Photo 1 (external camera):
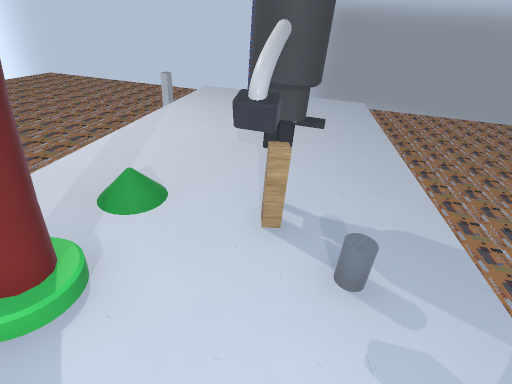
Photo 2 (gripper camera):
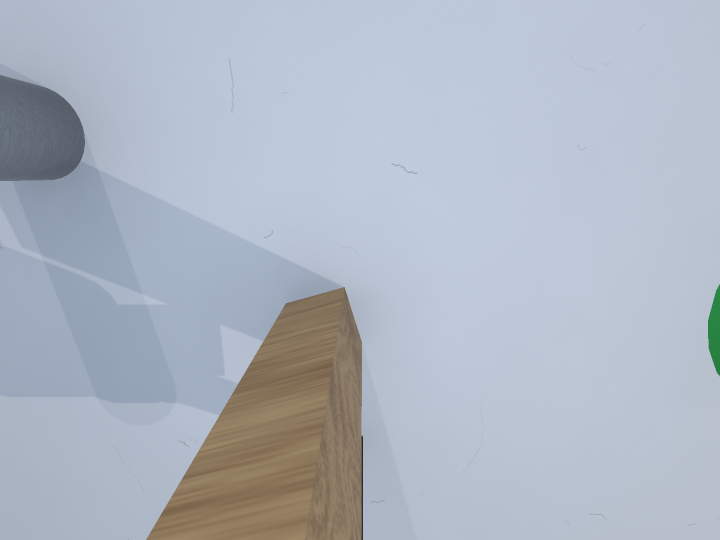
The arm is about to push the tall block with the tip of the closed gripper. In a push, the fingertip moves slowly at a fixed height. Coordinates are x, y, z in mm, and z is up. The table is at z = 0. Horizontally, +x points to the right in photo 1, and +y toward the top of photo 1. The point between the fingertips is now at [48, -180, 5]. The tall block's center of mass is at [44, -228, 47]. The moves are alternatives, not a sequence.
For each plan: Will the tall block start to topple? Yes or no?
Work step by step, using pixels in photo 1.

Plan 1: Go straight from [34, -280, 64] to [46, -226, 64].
Center of mass: [274, 186]
Path: [268, 198] to [277, 172]
The push is 64 mm up, and the edge of the base is 11 mm past the center of mass.
Tipping takes table friction over about 0.2, and most tables have more.
Answer: Yes

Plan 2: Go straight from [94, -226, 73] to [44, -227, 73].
Center of mass: [274, 186]
Path: [323, 167] to [276, 165]
The push is 73 mm up, and the edge of the base is 11 mm past the center of mass.
Tipping takes table friction over about 0.2, and most tables have more.
Answer: Yes
